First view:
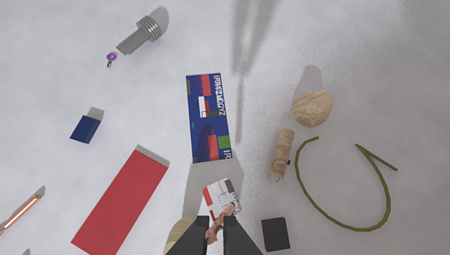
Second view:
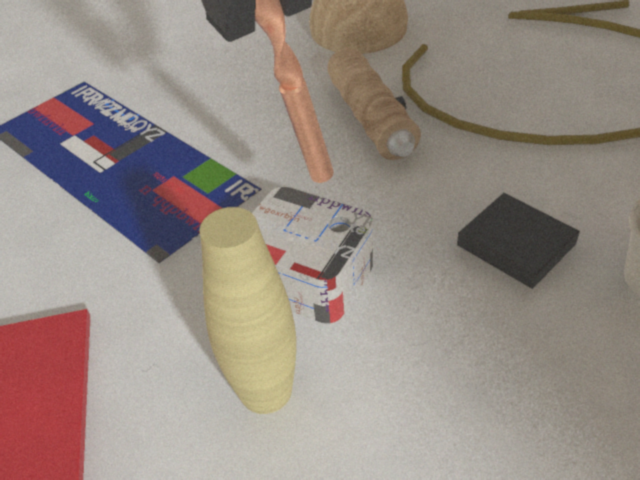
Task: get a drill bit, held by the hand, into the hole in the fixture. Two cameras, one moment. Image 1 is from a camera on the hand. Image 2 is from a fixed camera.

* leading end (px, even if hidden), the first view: x=230, y=207
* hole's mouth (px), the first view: x=231, y=205
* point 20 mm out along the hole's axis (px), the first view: x=233, y=209
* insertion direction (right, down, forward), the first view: [-0.06, 0.27, 0.96]
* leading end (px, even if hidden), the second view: x=322, y=175
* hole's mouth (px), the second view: x=339, y=223
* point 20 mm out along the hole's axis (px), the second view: x=336, y=180
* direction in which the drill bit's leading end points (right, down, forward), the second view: [0.22, 0.58, 0.78]
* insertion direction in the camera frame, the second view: [0.07, 0.70, 0.71]
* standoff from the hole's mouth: 22.5 mm
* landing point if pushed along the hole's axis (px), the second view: x=326, y=224
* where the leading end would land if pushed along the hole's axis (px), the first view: x=228, y=203
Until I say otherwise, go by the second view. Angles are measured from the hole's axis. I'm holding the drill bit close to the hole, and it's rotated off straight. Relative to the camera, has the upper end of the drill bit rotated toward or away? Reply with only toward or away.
toward
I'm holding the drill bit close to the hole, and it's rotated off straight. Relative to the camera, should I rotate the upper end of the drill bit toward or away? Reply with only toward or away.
away
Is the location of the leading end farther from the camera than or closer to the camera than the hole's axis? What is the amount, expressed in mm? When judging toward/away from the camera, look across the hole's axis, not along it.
0.3 mm farther
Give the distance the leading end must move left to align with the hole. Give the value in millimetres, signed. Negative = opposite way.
-4.6
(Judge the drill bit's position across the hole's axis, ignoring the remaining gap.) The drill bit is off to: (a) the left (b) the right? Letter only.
a
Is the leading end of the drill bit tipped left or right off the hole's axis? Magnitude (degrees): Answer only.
10 deg right
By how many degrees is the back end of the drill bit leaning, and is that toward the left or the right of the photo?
10°, toward the left.
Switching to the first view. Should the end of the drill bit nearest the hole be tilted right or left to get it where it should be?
left
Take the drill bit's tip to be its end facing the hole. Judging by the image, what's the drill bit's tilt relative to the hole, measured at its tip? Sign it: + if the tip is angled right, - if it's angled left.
12°
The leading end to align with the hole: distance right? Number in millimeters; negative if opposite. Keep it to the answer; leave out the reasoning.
3.5
